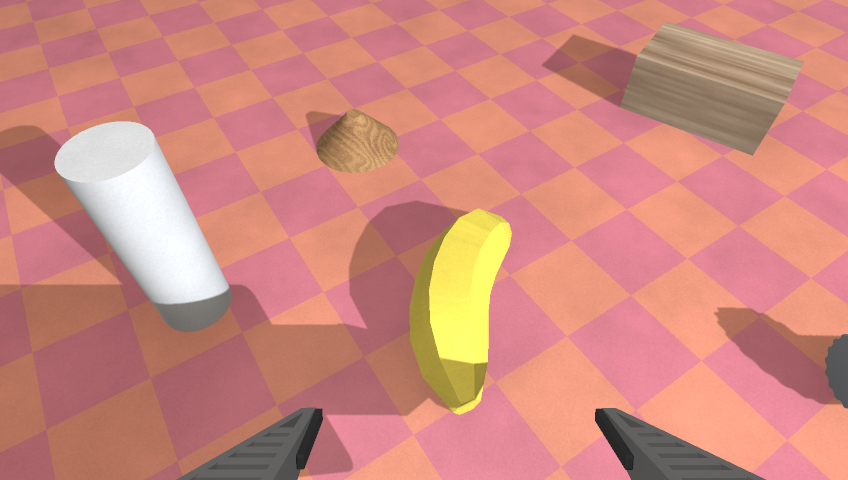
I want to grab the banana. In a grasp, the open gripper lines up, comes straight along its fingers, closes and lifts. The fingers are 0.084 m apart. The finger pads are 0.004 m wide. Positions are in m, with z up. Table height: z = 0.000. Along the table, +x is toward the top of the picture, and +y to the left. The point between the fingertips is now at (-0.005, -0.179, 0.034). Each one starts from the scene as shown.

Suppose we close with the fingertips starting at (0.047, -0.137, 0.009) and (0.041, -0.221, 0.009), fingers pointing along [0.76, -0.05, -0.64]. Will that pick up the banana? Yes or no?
Yes

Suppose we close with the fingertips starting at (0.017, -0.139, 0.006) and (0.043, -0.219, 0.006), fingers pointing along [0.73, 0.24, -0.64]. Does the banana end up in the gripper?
Yes

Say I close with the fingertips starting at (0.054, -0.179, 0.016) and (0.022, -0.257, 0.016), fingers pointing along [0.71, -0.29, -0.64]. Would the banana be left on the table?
Yes

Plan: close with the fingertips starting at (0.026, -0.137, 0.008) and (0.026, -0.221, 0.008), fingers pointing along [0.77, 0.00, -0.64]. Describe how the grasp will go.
It's held firmly, and lifts cleanly.

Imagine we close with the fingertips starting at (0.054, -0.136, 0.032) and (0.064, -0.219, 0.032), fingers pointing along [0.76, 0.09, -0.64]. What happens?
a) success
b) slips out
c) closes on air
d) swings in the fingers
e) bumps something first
c

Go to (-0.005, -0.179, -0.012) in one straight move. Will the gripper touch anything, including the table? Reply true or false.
true

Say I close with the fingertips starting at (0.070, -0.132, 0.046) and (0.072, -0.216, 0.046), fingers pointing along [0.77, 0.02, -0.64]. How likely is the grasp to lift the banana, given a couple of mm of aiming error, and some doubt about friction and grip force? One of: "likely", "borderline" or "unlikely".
unlikely

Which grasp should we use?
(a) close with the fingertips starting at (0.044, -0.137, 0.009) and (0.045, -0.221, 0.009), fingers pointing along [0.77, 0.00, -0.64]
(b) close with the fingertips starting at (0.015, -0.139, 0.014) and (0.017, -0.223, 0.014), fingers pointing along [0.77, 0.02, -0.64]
(a)
